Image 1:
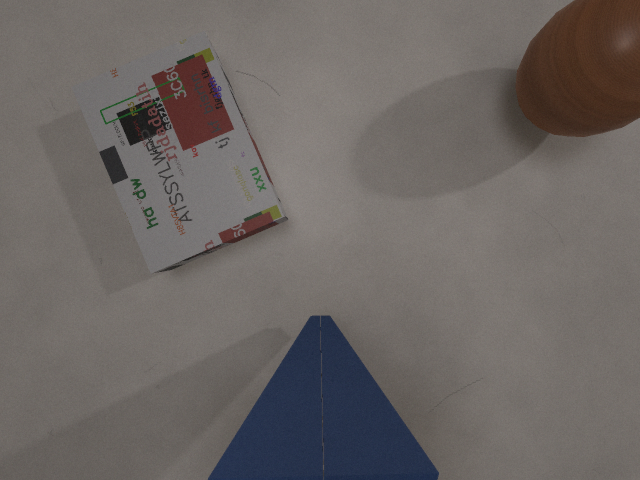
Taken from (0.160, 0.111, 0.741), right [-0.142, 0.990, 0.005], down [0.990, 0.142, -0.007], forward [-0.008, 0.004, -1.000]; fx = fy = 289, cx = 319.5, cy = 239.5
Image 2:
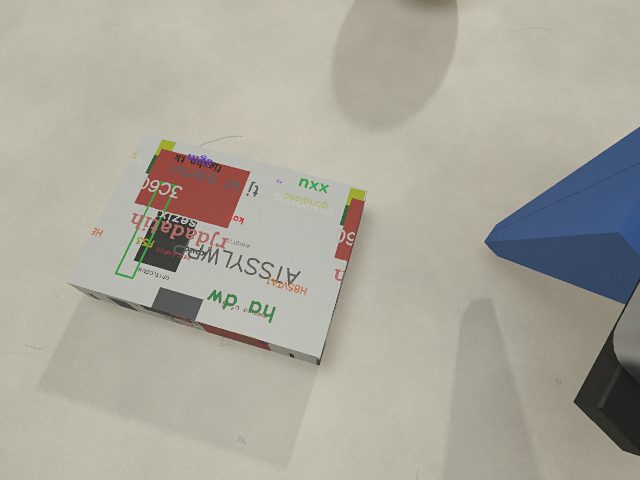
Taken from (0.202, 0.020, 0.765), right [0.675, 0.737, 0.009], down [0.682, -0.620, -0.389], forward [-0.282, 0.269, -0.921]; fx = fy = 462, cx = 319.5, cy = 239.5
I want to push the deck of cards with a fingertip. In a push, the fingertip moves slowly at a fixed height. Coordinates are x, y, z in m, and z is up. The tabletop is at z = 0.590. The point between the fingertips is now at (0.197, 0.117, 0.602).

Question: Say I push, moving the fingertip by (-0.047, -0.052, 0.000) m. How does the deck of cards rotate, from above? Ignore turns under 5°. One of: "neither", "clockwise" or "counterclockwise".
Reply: neither

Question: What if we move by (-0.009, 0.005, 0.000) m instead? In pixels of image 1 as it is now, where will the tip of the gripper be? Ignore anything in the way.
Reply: (332, 303)
